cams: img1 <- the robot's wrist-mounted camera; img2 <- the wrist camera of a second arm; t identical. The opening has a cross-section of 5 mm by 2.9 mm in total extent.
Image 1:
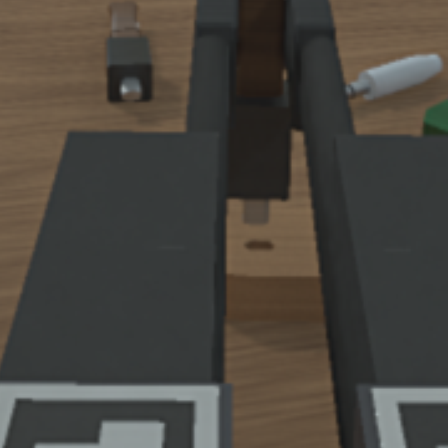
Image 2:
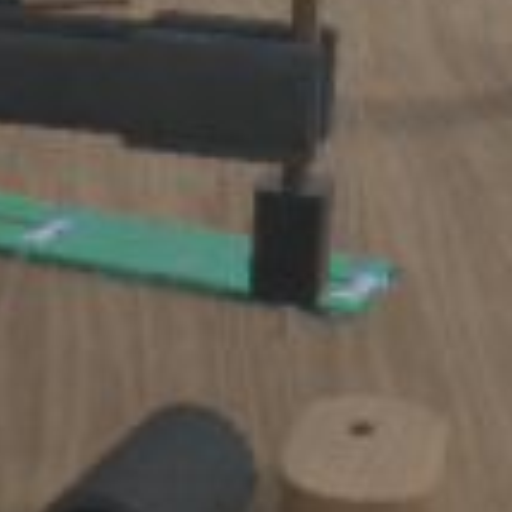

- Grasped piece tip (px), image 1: (255, 221)
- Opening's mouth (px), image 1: (260, 245)
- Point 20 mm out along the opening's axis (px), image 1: (262, 139)
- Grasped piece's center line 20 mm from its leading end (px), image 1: (258, 106)
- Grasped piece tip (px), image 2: (285, 336)
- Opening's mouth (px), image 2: (360, 427)
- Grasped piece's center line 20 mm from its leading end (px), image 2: (294, 198)
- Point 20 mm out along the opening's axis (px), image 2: (372, 293)
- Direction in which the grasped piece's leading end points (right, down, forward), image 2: [-0.06, 0.92, 0.38]
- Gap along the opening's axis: 11.8 mm
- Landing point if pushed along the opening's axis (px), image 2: (280, 414)
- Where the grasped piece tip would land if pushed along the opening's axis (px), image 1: (253, 285)
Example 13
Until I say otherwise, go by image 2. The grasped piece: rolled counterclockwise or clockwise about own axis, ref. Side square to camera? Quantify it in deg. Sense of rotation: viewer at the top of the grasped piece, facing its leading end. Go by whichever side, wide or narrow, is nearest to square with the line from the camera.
Hard to tell from this view: somewhere between 50° clockwise and 20° counterclockwise. A closer look or another angle would help.
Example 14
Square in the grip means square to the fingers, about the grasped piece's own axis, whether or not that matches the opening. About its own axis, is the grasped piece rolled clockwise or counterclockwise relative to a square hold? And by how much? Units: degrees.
Unclear from this view: probably between 12° clockwise and 24° counterclockwise. A closer look or another angle would help.
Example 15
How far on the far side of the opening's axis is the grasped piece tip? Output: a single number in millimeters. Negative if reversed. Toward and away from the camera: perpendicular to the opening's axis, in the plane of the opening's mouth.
2.7
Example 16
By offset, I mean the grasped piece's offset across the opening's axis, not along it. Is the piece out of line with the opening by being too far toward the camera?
No
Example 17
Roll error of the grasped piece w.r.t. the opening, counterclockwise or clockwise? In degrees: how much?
Unclear from this view: probably between 32° clockwise and 4° counterclockwise. I'd look again from closer, or from another side.
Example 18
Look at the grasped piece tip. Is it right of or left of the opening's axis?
Left
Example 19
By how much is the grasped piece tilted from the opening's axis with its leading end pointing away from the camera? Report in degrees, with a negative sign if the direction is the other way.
0
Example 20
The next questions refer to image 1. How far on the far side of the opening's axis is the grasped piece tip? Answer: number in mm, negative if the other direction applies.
-11.7
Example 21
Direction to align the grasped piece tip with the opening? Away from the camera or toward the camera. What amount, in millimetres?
Away, 11.7 mm
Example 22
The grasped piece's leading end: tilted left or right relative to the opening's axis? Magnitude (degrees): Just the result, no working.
0°
